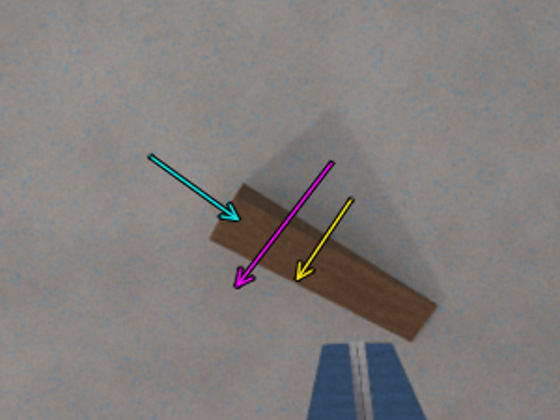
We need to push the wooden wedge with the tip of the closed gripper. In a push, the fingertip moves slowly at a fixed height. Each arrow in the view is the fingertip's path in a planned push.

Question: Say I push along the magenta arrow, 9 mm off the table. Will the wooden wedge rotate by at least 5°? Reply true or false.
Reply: true
